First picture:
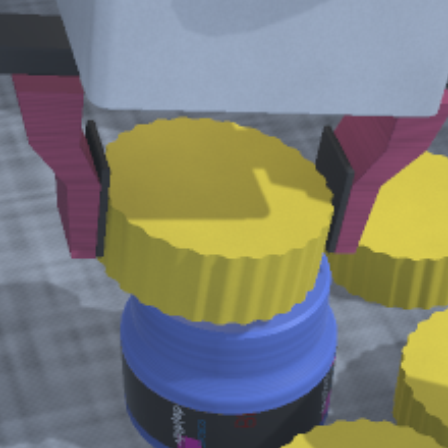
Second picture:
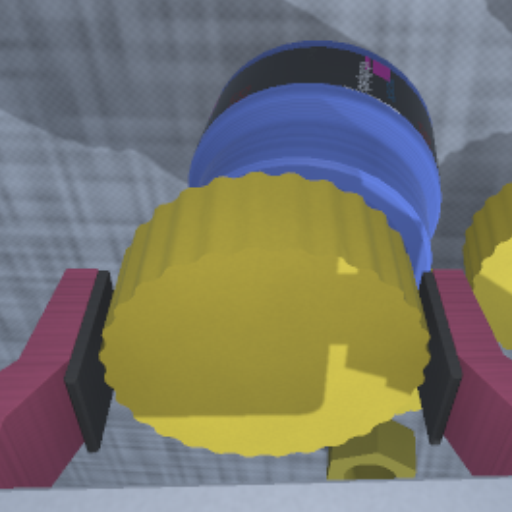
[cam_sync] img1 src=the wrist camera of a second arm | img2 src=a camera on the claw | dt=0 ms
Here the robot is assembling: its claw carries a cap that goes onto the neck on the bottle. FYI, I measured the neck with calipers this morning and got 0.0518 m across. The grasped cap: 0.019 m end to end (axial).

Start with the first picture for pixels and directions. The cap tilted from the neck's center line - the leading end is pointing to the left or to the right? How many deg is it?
left, 7°

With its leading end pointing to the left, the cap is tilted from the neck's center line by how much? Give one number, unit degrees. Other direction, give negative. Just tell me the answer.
7

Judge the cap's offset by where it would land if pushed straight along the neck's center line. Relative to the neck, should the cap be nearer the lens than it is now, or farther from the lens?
Farther

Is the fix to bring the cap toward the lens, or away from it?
Away from the lens, 2.4 mm.

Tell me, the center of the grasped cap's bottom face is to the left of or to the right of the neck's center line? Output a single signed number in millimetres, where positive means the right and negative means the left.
-6.1

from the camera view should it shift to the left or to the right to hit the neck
to the right

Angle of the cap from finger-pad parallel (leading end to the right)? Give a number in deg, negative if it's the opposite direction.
0
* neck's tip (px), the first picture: x=231, y=266
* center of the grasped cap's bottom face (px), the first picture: x=207, y=250
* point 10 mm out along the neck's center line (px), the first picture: x=231, y=235
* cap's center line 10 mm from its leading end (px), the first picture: x=212, y=216
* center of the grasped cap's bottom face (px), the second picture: x=268, y=289
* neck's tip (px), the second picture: x=304, y=266
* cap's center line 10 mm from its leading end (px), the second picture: x=268, y=328
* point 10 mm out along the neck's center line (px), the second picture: x=299, y=301
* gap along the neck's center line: 6.9 mm
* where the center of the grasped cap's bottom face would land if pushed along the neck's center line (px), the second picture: x=273, y=266
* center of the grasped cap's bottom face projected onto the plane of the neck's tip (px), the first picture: x=207, y=271
